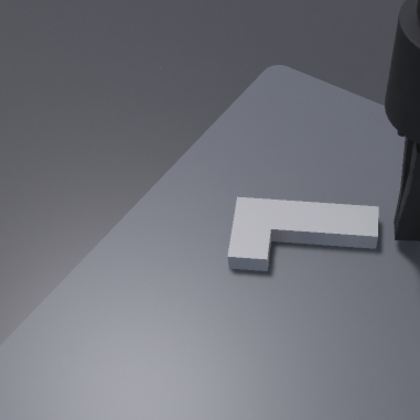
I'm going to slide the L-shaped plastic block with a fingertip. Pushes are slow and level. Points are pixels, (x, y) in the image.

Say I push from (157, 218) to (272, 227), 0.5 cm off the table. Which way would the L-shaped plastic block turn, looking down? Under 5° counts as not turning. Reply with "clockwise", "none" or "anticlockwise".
none
